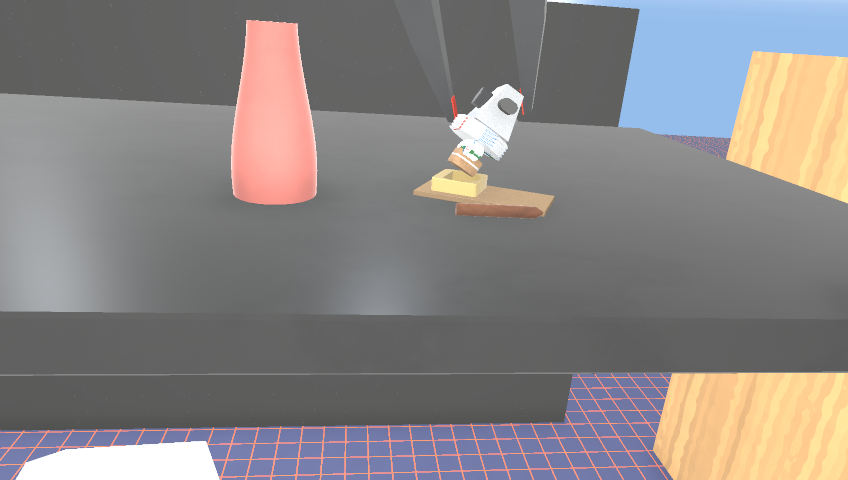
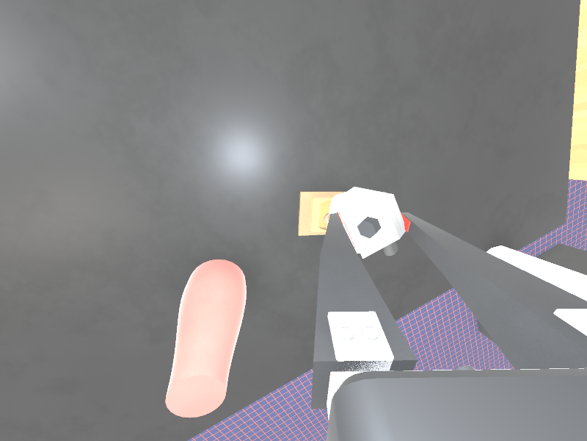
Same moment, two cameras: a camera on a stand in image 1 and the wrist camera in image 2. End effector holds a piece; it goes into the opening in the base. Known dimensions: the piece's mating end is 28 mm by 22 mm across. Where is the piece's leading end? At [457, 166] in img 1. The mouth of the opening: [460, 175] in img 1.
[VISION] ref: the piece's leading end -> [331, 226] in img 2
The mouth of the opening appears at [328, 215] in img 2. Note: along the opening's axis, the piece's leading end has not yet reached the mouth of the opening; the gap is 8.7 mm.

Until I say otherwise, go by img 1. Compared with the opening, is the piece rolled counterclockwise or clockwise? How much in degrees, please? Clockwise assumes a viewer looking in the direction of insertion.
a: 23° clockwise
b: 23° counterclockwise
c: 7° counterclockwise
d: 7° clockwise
b
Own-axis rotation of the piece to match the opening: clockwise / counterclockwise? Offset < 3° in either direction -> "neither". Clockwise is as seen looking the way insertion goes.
clockwise
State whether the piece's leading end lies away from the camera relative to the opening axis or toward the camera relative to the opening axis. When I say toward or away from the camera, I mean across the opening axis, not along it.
toward
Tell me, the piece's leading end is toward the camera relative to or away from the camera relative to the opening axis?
toward
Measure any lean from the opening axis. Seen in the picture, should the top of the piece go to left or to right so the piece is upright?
left
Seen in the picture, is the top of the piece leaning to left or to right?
right
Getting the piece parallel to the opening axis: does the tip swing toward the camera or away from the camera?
away
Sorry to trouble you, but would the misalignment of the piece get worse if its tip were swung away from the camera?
No
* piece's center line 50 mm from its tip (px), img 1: [496, 111]
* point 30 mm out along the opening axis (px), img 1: [464, 136]
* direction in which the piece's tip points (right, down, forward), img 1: [-0.57, 0.82, 0.07]
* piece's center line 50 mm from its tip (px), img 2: [376, 219]
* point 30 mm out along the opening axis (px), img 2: [341, 224]
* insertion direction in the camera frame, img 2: [-0.23, -0.28, 0.93]
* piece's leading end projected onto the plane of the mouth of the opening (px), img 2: [327, 223]
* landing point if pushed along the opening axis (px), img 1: [456, 178]
